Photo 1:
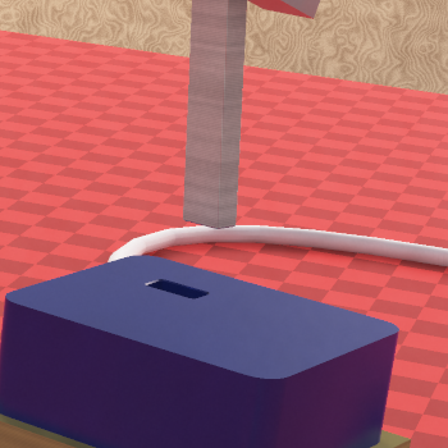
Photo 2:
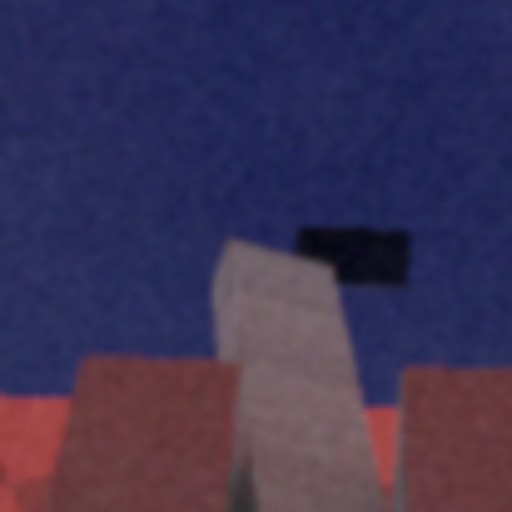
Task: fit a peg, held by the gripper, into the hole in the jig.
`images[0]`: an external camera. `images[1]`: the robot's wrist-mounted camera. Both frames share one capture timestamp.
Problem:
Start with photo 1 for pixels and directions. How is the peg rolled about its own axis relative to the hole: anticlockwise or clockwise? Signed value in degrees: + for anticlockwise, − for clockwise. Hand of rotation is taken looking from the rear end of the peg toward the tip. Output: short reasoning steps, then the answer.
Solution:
Across its tip, its midline runs from (199, 225) to (218, 222)
Matched to the hole, that would run from (202, 225) to (215, 221)
So it's rolled about 16° clockwise
Answer: -16
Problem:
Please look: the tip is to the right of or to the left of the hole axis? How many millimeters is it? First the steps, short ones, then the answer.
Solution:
Tip at (209, 223), hole at (177, 288)
Gap along the axis ≈ 13.0 mm
Pushed straight in, it lands at (198, 301)
Its miss has a component of 22.8 px to the right
Scale that way ≈ 6.21 px/mm
Offset = 22.8 / 6.21 = 3.7 mm
Answer: right, 3.7 mm
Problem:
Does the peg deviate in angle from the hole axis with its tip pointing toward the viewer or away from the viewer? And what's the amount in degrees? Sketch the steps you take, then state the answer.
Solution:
If it were straight, the peg would be seen about 76° from end-on
It's seen about 78° from end-on
Its rear end leans 78 - 76 = 2° away from the viewer, so its tip points toward the viewer
Answer: toward, 2°
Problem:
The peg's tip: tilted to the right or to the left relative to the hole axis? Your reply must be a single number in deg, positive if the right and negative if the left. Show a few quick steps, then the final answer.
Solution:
Tip at (209, 223)
30 mm back along its center line: (217, 33)
If it were straight, that would be at (235, 36)
The difference has a component of 17.3 px to the left
At about 6.54 px/mm, that's 17.3 / 6.54 = 2.6 mm
Its rear end leans asin(2.6 / 30) = 5° that way, so its tip points to the right
Answer: 5
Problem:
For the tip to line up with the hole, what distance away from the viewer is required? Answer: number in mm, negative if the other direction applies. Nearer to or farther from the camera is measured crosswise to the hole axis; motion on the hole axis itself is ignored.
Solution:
5.9
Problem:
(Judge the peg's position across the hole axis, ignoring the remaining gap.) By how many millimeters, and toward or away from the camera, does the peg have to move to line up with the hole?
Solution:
5.9 mm away from the camera.
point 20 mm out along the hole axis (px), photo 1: (193, 170)
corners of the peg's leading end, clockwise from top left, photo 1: (182, 220), (201, 217), (236, 226), (217, 229)
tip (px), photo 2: (272, 275)
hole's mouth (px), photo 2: (352, 257)
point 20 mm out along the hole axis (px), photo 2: (350, 354)
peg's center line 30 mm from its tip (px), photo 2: (299, 448)
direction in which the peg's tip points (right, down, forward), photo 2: [-0.17, -0.24, 0.96]
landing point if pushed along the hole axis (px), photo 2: (279, 217)
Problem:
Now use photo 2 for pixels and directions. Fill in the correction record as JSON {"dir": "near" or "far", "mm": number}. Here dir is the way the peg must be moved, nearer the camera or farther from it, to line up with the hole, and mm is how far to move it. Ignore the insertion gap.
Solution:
{"dir": "far", "mm": 3.2}
